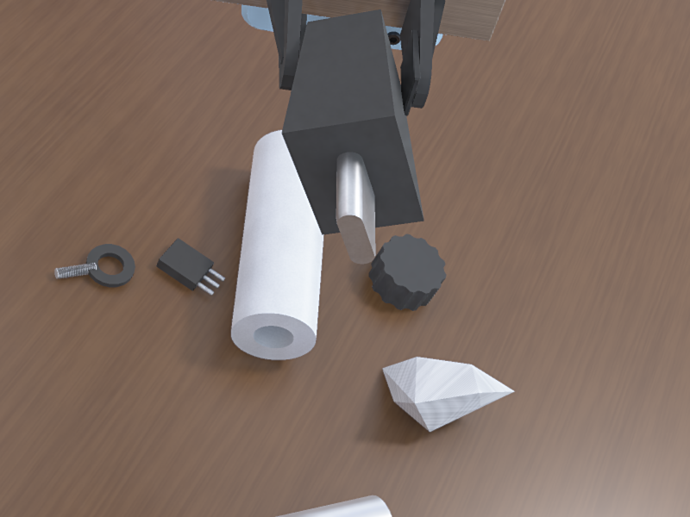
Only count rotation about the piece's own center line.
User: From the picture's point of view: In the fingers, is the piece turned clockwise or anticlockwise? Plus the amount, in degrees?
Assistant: anticlockwise, 24°
